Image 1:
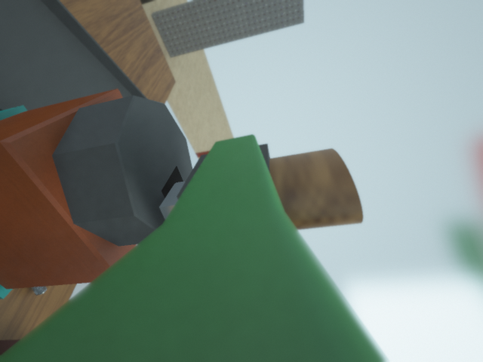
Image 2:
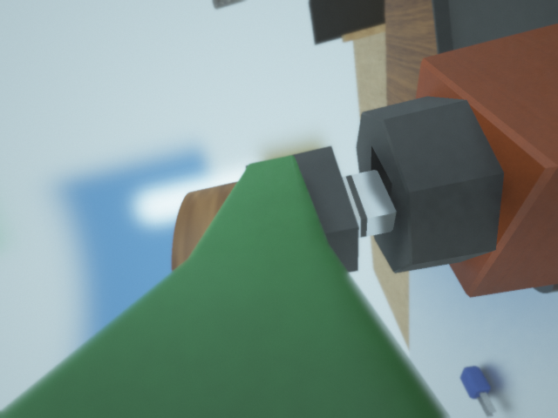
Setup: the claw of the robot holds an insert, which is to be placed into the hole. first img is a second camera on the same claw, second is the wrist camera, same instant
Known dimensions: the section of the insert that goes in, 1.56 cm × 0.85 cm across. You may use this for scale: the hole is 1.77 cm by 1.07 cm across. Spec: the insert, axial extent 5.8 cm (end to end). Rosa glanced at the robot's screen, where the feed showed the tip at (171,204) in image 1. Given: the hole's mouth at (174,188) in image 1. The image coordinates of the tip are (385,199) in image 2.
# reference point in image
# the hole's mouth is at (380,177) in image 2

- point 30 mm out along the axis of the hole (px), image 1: (250,177)
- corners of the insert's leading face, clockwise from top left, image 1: (174,183), (181,201), (168,226), (159,207)
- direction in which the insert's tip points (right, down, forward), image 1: [-0.97, 0.15, 0.18]
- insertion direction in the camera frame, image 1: [-0.97, 0.15, 0.18]
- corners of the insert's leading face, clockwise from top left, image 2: (377,170), (396,211), (392,229), (375,189)
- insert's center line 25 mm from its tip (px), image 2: (295,217)
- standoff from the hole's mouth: 1.7 mm
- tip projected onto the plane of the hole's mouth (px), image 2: (391,198)
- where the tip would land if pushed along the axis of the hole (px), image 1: (167,204)
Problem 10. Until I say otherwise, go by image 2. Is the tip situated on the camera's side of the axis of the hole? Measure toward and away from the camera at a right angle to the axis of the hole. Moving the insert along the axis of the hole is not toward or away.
yes
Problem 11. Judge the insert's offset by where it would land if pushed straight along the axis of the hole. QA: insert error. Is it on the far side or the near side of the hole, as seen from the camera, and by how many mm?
Near side, 6.8 mm
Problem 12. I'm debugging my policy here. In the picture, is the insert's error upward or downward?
Downward
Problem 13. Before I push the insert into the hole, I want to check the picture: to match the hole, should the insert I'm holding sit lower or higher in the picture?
higher
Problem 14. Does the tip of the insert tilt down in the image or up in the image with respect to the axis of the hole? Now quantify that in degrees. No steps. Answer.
0°
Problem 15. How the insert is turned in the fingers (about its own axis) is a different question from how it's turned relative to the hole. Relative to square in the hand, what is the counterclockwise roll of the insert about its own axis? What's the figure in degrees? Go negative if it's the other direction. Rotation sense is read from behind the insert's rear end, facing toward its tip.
-11
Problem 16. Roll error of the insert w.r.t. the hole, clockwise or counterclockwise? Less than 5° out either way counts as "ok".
ok
